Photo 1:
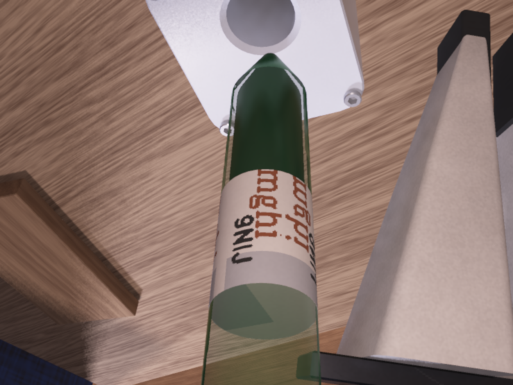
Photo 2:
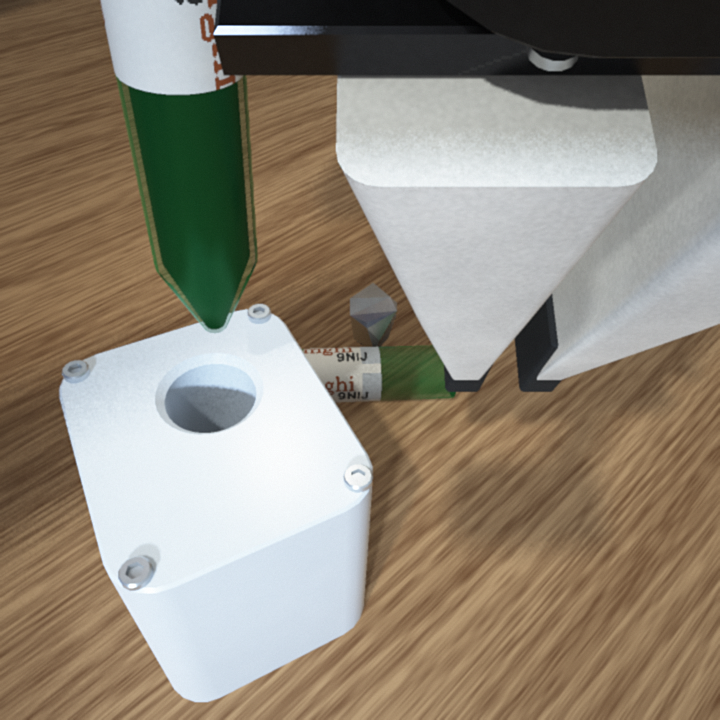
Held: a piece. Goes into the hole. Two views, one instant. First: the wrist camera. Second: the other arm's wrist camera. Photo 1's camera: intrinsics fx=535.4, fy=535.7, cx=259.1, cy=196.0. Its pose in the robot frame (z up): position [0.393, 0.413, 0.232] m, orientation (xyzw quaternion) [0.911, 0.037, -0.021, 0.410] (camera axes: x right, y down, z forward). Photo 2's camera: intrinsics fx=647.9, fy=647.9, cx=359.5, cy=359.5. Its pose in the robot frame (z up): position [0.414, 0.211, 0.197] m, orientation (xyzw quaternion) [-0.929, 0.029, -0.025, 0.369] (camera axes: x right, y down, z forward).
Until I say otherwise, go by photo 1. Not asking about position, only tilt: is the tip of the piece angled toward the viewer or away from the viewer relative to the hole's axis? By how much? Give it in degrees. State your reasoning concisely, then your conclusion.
If it were straight, the piece would be seen about 34° from end-on
It's seen about 33° from end-on
Its back end leans 34 - 33 = 1° toward the viewer, so its tip points away from the viewer
Answer: Away, 1°
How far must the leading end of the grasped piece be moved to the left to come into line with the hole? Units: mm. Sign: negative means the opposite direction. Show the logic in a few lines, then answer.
Tip at [270, 60], hole at [260, 20]
Gap along the axis ≈ 22.6 mm
Pushed straight in, it lands at [273, 20]
Its miss has a component of 13.6 px to the right
Scale that way ≈ 3.04 px/mm
Offset = 13.6 / 3.04 = 4.5 mm
Answer: 4.5
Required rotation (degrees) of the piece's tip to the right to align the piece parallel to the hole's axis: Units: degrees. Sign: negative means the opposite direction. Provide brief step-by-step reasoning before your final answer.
Tip at [270, 60]
50 mm back along its center line: [266, 179]
If it were straight, that would be at [258, 181]
The difference has a component of 7.8 px to the right
At about 4.2 px/mm, that's 7.8 / 4.2 = 1.9 mm
Its back end leans asin(1.9 / 50) = 2° that way, so its tip points to the left
Answer: 2
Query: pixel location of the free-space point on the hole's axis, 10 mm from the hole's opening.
[258, 36]
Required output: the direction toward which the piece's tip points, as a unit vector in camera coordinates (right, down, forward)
[0.03, -0.74, 0.68]
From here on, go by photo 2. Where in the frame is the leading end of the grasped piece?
[215, 325]
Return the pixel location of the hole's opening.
[209, 391]
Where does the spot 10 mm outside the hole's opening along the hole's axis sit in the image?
[203, 364]
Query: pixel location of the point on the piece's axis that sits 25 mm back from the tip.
[203, 232]
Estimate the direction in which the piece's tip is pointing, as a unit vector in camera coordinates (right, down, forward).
[-0.06, 0.70, 0.71]
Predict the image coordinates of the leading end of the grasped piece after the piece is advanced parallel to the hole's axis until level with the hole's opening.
[227, 390]
